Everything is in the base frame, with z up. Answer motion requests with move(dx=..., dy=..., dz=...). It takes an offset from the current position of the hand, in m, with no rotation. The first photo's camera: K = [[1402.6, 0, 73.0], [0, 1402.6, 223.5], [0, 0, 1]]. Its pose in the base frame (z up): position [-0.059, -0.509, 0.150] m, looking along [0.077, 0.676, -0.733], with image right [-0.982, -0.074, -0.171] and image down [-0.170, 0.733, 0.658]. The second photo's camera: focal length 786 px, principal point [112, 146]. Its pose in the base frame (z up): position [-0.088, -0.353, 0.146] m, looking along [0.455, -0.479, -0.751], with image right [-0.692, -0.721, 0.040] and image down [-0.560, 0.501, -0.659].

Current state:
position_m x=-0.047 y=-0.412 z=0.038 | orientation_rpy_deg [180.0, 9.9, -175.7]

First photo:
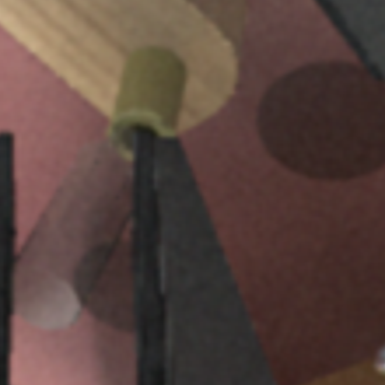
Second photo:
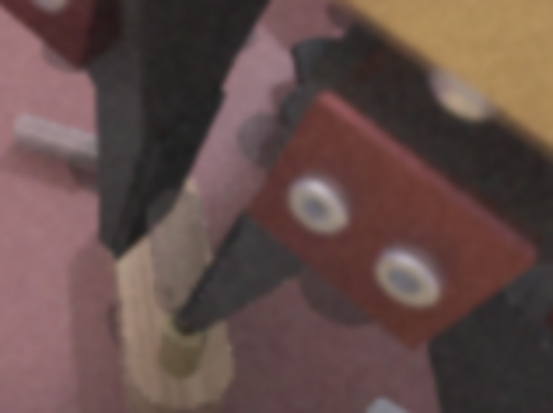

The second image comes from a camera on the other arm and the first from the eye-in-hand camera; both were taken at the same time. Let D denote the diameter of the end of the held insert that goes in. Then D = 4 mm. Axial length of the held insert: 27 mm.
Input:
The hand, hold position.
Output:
move(dx=0.000, dy=0.000, dz=0.000)
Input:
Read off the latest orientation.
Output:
[180.0, 9.9, -175.7]
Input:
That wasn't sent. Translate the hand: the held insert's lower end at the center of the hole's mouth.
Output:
move(dx=-0.001, dy=0.000, dz=-0.001)
